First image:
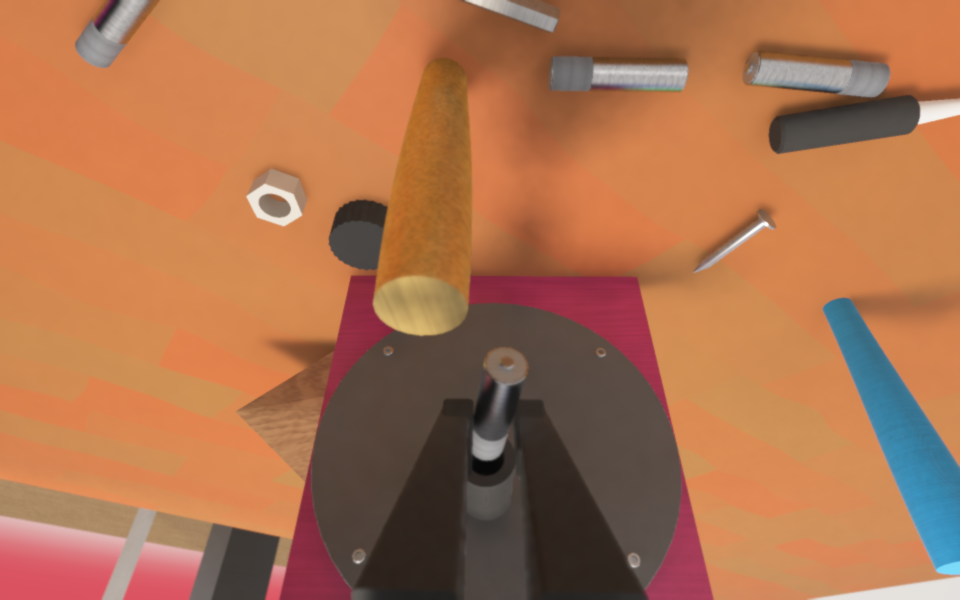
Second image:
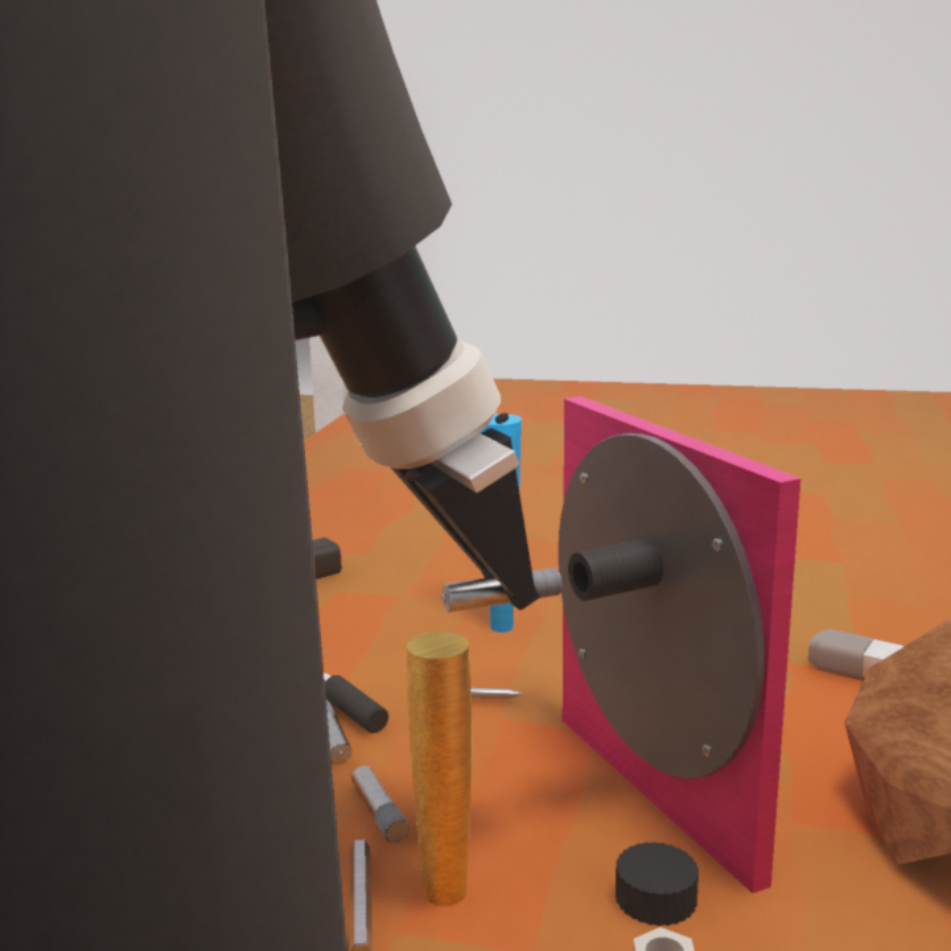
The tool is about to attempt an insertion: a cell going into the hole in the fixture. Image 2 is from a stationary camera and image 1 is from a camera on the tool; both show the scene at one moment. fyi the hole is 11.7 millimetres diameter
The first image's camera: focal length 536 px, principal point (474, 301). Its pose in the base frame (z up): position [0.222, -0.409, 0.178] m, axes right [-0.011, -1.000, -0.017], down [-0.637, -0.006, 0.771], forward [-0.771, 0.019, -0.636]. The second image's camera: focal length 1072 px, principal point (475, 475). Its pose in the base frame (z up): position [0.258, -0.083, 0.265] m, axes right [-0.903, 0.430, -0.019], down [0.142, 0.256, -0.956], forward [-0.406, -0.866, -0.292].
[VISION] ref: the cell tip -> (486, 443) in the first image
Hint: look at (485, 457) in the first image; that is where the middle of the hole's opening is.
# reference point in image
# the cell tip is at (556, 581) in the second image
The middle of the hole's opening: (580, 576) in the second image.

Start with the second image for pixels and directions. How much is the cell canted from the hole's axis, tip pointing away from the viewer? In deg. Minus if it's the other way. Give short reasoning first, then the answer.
Tip at (556, 581)
30 mm back along its center line: (481, 592)
If it were straight, that would be at (485, 596)
The difference has a component of 2.9 px away from the viewer
At about 1.08 px/mm, that's 2.9 / 1.08 = 2.7 mm
Its tail end leans asin(2.7 / 30) = 5° that way, so its tip points toward the viewer
=> -5
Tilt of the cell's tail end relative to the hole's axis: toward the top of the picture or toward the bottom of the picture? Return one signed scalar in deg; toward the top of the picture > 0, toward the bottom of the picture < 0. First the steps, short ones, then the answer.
Tip at (556, 581)
30 mm back along its center line: (481, 592)
If it were straight, that would be at (485, 596)
The difference has a component of 4.1 px toward the top of the picture
At about 2.74 px/mm, that's 4.1 / 2.74 = 1.5 mm
Its tail end leans asin(1.5 / 30) = 3° that way, so its tip points toward the bottom of the picture
=> 3
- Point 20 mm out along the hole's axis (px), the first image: (486, 428)
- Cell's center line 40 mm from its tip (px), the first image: (504, 373)
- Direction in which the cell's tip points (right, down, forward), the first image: [-0.09, 0.63, 0.77]
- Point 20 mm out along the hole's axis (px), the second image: (534, 586)
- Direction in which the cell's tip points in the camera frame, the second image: [0.94, -0.11, 0.32]
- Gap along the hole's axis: 10.3 mm
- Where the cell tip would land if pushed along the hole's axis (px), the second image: (580, 576)
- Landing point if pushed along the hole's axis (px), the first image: (485, 458)
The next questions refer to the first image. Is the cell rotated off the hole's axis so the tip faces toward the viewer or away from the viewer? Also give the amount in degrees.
0 deg
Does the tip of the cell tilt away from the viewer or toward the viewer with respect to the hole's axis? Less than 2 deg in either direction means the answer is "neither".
neither
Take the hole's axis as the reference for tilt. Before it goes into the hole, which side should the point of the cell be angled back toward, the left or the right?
It should be angled back toward the right.
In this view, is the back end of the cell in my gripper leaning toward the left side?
No
